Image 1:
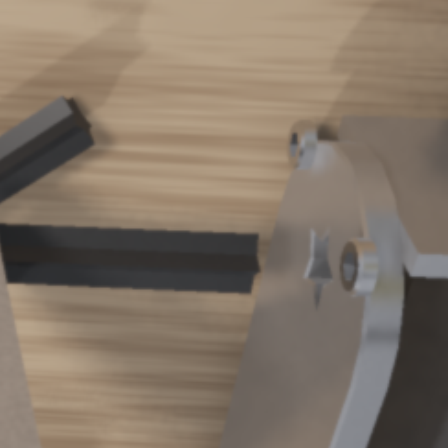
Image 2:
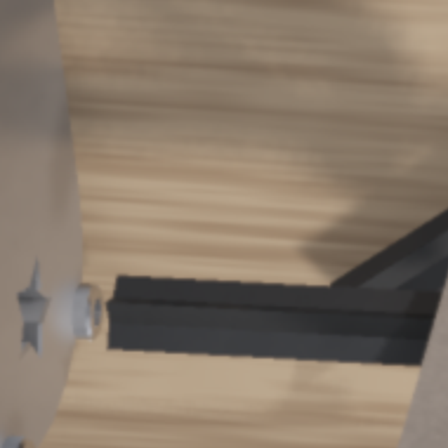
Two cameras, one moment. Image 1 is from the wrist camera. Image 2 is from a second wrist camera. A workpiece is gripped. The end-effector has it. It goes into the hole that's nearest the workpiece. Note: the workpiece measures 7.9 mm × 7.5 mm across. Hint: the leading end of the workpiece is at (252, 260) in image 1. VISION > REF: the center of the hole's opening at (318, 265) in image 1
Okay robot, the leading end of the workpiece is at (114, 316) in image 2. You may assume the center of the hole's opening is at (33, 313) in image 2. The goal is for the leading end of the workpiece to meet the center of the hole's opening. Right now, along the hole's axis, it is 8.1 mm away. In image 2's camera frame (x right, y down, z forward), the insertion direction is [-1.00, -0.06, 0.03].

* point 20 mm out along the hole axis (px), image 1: (157, 258)
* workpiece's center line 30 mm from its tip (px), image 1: (13, 250)
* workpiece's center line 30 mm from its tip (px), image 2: (413, 332)
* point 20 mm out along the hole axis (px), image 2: (232, 325)
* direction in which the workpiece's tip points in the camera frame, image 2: [-1.00, -0.05, 0.03]
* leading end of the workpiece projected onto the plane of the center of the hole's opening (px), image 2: (34, 311)
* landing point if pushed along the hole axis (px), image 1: (317, 263)
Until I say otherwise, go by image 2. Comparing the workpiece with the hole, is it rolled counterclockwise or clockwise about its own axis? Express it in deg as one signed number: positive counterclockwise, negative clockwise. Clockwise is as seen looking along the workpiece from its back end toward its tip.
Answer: 0
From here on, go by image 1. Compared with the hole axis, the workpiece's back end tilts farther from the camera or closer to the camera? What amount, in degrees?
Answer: 0°
